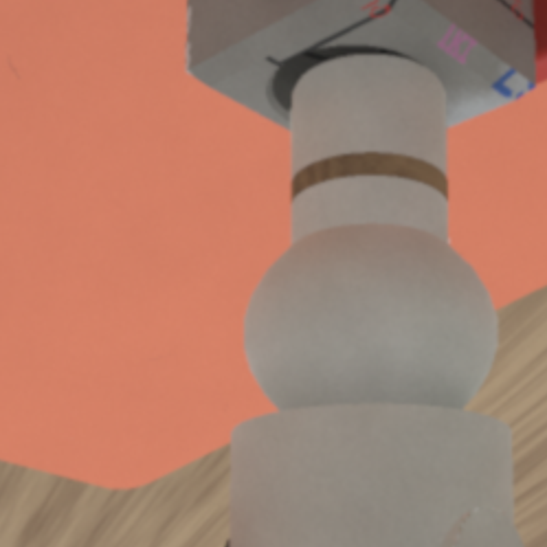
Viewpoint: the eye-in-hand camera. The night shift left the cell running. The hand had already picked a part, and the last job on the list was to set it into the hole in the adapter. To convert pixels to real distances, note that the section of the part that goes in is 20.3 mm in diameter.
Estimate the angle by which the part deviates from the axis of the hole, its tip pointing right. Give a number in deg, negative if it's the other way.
0
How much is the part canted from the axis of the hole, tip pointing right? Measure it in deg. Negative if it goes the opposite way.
0
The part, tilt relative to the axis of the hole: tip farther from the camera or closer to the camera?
closer
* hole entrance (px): (350, 93)
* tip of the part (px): (368, 93)
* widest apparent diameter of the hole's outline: 158 px
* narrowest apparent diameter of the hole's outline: 84 px
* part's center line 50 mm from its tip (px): (370, 467)
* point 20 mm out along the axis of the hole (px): (352, 234)
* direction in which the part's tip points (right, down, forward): [0.00, -0.98, 0.18]
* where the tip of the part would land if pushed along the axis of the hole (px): (368, 90)
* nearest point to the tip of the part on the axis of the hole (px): (350, 96)
